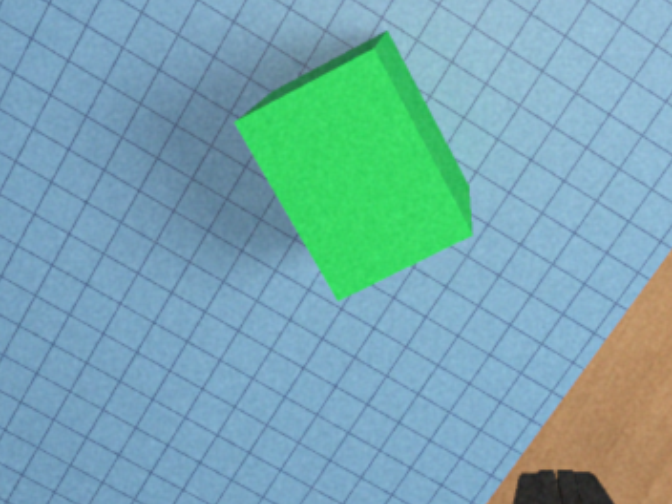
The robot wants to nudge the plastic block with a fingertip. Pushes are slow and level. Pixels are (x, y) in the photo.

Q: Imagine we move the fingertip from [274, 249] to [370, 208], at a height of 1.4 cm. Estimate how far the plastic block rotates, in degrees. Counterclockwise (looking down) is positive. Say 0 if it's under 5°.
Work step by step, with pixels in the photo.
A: In the photo, it goes mostly right.
The center of mass is at [364, 157]. Projected to the push's height, it's at [368, 147].
The push's line passes below the center of mass.
Pushing right, below the center of mass, turns it counterclockwise.
Answer: 32
